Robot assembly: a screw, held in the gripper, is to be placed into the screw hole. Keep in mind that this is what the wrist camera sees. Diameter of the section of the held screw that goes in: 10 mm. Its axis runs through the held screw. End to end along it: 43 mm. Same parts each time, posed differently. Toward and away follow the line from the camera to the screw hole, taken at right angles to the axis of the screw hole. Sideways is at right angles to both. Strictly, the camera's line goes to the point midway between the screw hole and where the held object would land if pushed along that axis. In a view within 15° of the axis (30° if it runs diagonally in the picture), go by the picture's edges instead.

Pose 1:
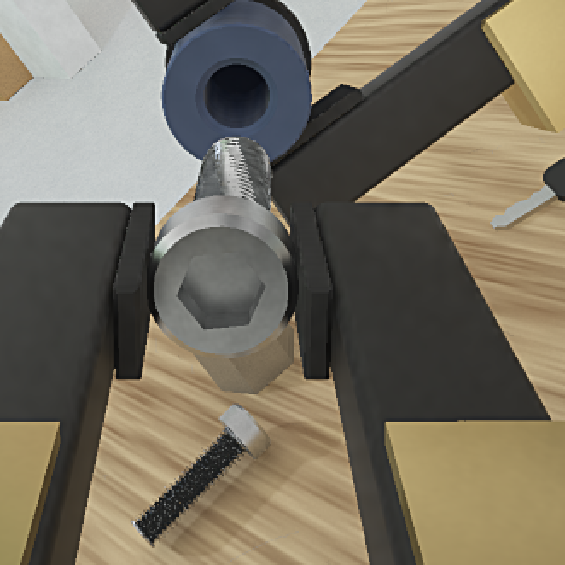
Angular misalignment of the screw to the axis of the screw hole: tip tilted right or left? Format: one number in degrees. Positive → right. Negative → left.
1.5
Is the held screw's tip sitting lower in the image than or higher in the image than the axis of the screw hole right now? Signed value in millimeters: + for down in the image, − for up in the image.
4.7
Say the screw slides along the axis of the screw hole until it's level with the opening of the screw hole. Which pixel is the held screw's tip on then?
(238, 126)

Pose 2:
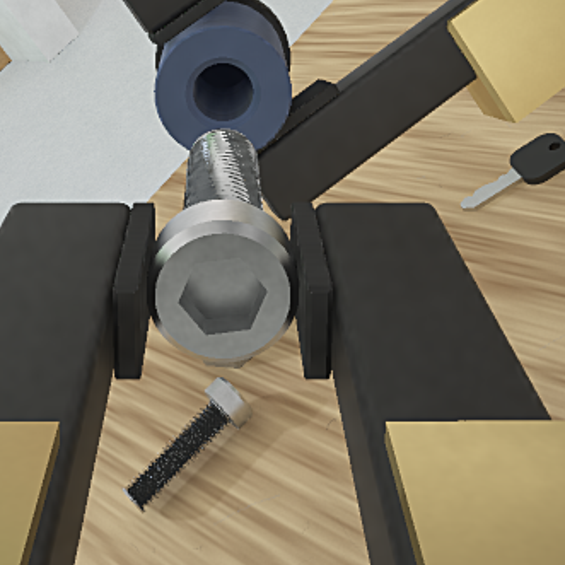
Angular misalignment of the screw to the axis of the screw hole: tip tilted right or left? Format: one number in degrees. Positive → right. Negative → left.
0.0
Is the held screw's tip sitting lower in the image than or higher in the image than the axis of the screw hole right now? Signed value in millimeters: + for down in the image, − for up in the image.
0.0
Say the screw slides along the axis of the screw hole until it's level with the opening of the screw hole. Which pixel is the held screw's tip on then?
(223, 94)

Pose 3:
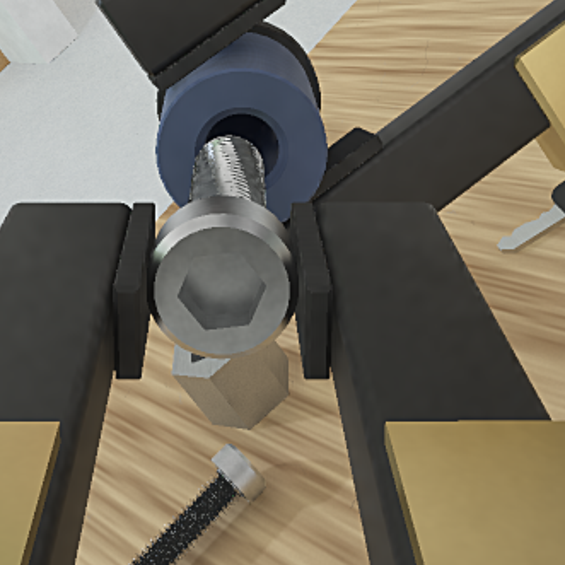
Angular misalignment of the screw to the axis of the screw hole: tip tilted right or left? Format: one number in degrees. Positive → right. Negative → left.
1.2
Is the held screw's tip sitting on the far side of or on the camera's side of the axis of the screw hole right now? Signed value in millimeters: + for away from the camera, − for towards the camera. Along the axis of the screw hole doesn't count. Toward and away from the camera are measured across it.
2.1
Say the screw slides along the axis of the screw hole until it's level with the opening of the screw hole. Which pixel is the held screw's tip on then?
(229, 167)

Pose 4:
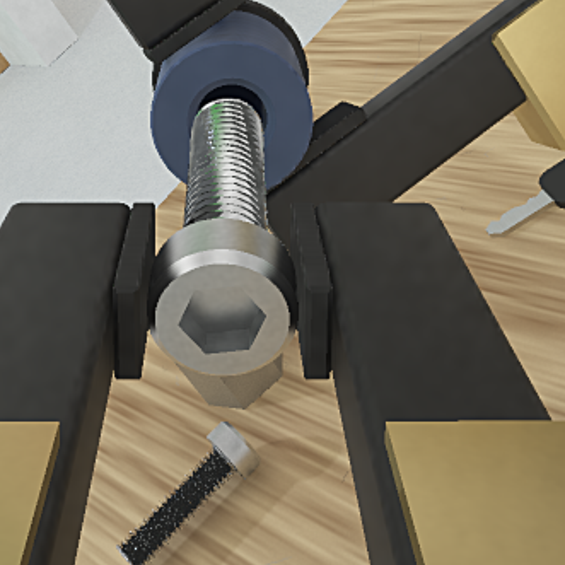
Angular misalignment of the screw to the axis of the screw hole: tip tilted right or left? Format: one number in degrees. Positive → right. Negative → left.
1.2
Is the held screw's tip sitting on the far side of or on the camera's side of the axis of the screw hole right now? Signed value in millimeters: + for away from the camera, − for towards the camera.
-1.7
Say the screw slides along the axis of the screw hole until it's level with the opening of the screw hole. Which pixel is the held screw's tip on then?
(227, 110)

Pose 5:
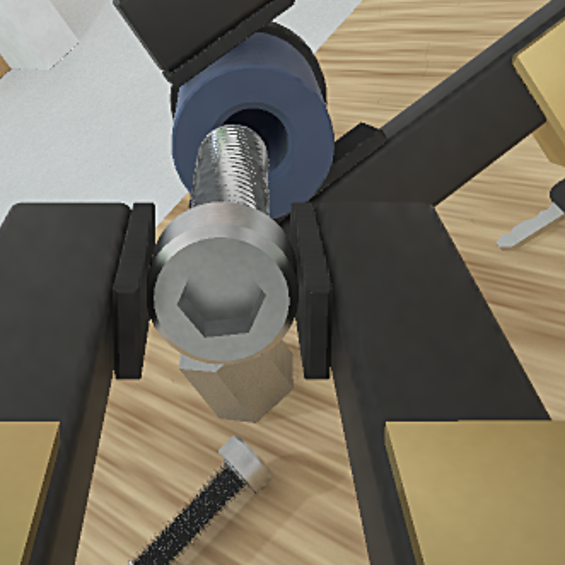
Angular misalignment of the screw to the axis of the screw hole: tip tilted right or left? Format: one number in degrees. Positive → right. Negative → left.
2.2
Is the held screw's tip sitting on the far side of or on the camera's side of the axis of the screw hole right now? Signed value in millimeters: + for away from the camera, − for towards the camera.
-1.0
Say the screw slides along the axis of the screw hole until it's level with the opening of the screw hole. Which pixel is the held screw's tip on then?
(232, 139)

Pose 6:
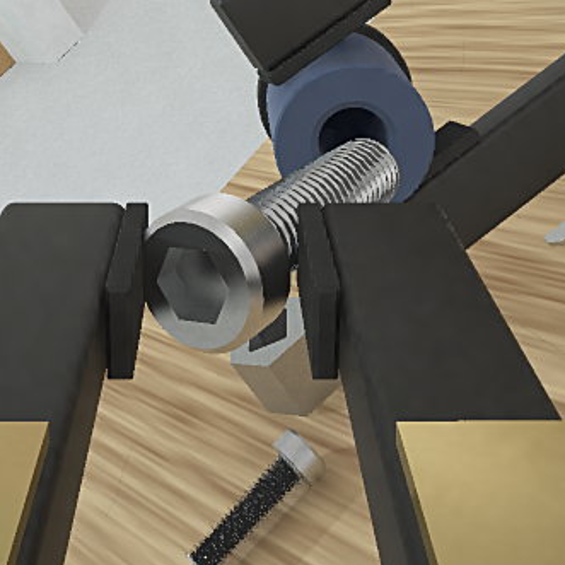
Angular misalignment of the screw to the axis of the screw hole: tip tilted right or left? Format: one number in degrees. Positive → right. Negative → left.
28.7
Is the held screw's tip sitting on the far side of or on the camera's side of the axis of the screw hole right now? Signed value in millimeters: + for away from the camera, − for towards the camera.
-0.2
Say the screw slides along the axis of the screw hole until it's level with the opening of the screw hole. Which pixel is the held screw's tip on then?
(354, 142)

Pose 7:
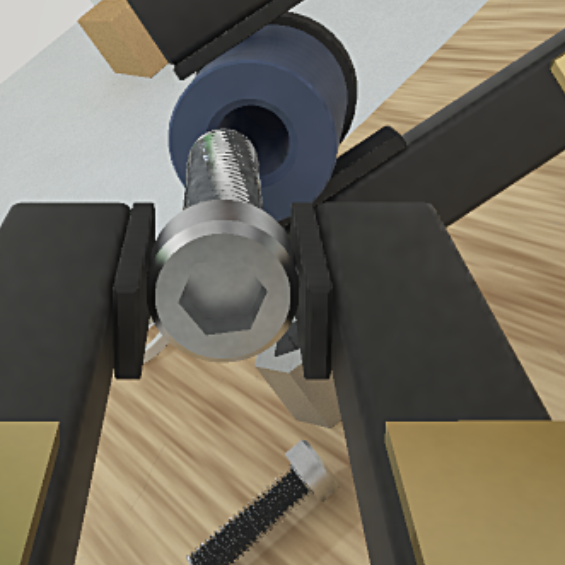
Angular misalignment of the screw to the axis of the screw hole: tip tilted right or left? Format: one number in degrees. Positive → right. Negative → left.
-8.6
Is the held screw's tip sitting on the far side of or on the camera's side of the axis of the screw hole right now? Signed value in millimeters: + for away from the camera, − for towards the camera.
3.4
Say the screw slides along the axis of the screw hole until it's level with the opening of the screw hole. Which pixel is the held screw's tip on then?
(225, 156)

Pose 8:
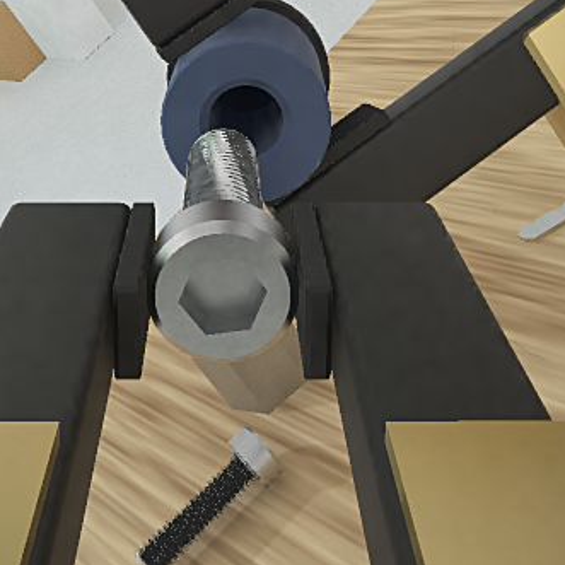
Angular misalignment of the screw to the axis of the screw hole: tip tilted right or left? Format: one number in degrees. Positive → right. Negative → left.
-2.0
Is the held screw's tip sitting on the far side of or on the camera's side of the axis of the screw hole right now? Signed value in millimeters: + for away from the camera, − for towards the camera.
5.0
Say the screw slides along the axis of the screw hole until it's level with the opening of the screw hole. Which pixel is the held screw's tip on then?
(223, 155)
